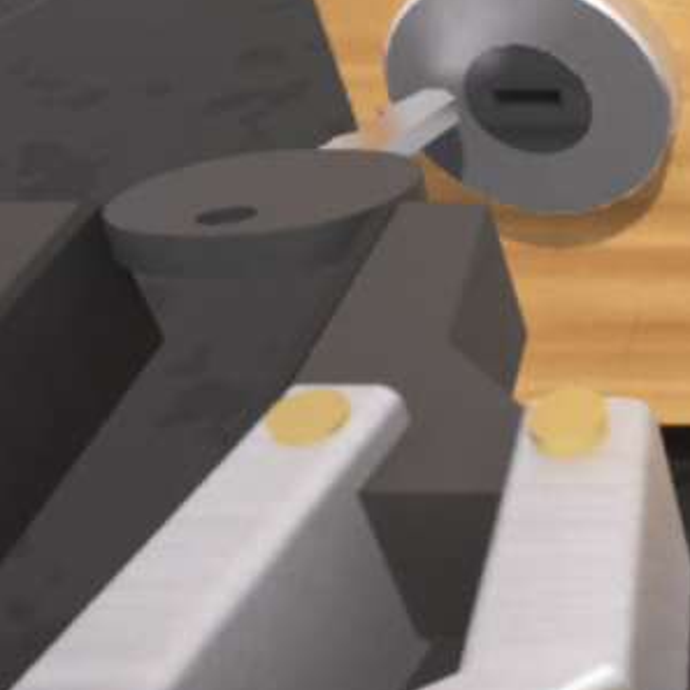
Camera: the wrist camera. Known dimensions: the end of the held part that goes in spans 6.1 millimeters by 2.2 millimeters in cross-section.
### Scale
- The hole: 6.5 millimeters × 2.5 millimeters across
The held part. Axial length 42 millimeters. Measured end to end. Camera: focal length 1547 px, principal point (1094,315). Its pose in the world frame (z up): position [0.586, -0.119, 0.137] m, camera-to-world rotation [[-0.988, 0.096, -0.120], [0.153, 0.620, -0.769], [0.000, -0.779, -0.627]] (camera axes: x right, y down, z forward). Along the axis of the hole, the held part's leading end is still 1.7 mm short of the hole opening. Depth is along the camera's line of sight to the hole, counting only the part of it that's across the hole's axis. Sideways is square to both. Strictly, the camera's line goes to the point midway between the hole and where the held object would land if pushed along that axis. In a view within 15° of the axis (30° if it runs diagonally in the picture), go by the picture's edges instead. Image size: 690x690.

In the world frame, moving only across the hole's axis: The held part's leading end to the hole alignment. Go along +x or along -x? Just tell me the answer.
-x
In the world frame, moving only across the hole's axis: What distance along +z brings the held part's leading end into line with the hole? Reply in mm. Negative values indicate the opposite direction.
-0.9
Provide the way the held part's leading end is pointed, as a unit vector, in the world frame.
[-0.15, -0.95, -0.28]
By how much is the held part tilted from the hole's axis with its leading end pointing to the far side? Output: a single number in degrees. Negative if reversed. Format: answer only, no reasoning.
12.9
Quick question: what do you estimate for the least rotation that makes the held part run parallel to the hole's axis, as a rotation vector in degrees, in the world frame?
[-16, 2, 0]
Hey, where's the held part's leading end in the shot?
(436,100)
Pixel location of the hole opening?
(528,100)
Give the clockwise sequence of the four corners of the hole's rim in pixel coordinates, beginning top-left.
(491,88), (559,88), (565,111), (497,111)
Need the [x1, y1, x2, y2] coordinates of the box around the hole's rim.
[491, 88, 565, 111]
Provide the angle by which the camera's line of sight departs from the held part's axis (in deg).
27.0
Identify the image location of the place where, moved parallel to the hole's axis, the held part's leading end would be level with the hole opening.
(442,91)
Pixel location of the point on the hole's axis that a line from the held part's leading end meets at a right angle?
(523,109)
